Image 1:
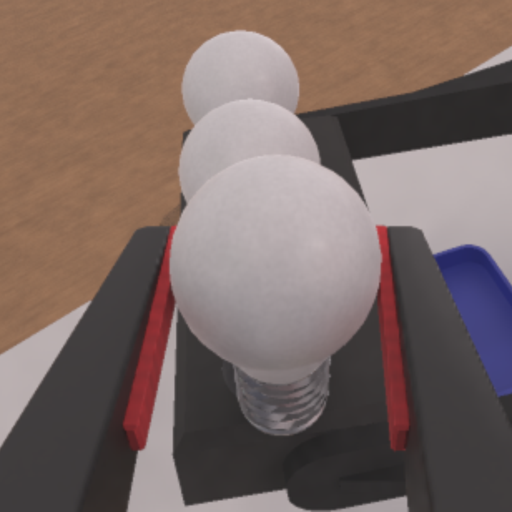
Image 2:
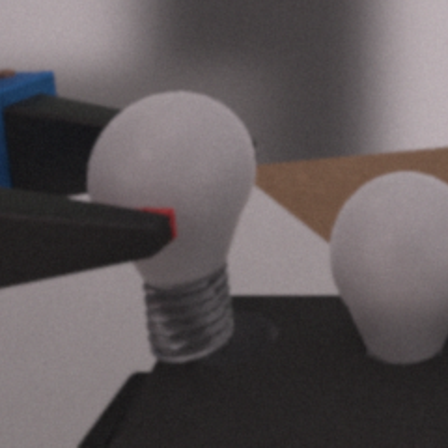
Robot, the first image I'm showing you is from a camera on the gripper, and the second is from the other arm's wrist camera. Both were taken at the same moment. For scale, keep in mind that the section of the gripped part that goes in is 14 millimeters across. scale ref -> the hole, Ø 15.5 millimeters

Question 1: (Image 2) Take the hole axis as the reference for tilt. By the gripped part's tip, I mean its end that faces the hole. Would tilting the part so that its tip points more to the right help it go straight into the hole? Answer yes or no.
no
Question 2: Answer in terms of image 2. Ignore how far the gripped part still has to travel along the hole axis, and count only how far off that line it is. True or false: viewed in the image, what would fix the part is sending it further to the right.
True
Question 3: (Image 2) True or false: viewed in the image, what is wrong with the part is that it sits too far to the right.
False
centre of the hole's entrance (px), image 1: (270, 362)
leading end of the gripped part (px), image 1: (283, 393)
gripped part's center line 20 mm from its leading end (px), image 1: (279, 310)
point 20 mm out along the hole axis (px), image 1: (263, 272)
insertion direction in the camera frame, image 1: [0.02, 0.85, 0.53]
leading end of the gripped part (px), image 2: (192, 339)
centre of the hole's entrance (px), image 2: (231, 337)
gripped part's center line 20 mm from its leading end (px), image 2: (180, 228)
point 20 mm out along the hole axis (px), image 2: (229, 227)
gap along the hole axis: 0.5 mm
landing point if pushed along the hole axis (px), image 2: (192, 342)
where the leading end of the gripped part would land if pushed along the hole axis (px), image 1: (283, 395)
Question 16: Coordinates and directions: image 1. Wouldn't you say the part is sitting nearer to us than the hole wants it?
Yes
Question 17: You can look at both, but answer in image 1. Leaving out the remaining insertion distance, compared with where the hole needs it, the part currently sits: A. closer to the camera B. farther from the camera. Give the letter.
A
